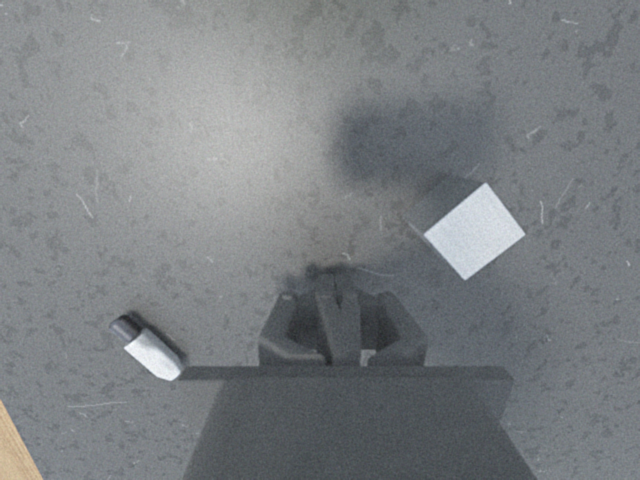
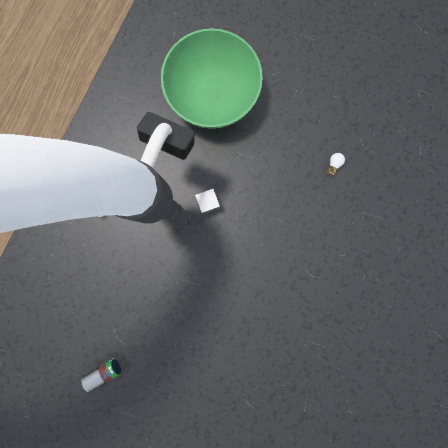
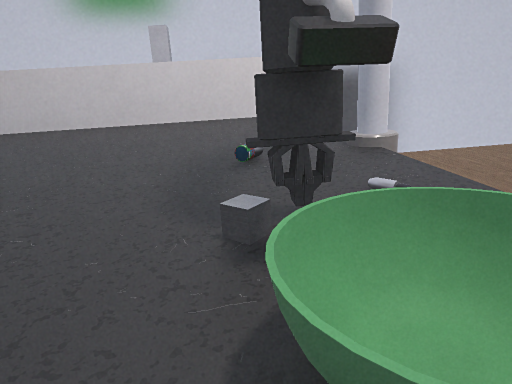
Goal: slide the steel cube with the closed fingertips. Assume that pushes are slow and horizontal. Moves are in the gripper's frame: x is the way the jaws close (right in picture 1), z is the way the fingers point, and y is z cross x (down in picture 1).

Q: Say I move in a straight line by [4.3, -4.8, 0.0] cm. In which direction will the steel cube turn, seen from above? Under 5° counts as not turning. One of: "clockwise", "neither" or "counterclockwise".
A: clockwise

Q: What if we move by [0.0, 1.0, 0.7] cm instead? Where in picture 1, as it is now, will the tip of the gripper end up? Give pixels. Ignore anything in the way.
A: [331, 302]

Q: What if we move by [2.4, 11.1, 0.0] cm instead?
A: [364, 444]
